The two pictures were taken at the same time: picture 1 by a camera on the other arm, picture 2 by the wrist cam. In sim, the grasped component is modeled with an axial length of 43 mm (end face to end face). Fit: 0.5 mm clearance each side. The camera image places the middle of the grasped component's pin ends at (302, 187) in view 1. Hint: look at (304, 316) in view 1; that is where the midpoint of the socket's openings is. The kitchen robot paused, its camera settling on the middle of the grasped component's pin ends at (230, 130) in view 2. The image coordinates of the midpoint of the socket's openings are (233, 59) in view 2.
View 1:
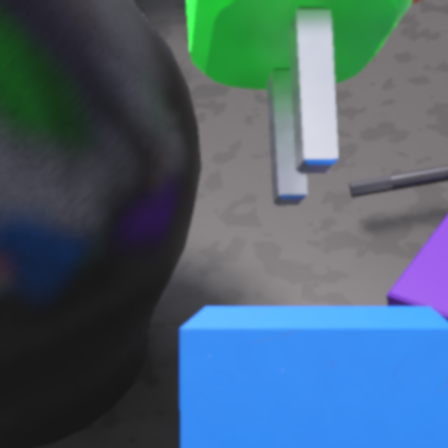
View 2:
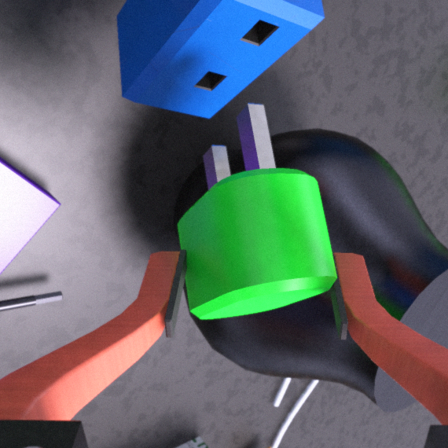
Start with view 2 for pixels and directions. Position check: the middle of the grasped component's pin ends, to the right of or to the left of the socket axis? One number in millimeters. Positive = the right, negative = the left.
-2.9
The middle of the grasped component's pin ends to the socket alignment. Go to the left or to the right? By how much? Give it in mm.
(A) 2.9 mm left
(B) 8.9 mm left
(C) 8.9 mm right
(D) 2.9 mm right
D
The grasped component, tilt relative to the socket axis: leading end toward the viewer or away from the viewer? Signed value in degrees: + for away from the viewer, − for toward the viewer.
-2
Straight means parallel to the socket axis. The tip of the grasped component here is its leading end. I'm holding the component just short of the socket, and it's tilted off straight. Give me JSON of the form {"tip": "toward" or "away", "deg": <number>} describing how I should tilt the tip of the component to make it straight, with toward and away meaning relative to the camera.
{"tip": "away", "deg": 2}
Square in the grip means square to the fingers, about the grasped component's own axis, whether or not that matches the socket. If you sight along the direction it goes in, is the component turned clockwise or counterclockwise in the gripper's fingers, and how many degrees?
Clockwise, 26 degrees
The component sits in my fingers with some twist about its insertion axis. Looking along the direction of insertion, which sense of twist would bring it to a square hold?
Counterclockwise
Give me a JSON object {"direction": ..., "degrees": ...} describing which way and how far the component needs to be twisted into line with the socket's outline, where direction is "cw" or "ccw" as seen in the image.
{"direction": "cw", "degrees": 10}
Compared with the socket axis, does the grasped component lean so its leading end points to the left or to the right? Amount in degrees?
3° left
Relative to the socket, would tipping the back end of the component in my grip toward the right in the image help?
No
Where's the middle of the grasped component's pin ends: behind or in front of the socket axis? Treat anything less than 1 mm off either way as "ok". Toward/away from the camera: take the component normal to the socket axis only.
behind
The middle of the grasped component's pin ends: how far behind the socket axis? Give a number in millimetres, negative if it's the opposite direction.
4.5
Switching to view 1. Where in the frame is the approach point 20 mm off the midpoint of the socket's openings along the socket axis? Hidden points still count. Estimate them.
(304, 153)
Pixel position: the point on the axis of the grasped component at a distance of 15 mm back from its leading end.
(296, 68)
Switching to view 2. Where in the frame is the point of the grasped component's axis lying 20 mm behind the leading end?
(243, 207)
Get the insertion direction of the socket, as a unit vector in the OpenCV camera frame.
[-0.12, -0.96, 0.25]
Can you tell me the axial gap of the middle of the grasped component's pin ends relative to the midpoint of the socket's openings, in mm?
16.9
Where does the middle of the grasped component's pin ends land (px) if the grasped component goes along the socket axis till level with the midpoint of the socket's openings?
(222, 70)
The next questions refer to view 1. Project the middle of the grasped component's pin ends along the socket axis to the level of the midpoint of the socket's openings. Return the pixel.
(302, 318)
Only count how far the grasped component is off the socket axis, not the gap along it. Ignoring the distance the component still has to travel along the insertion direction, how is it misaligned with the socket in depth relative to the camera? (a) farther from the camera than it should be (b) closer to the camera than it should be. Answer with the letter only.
a
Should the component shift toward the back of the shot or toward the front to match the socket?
Toward the front
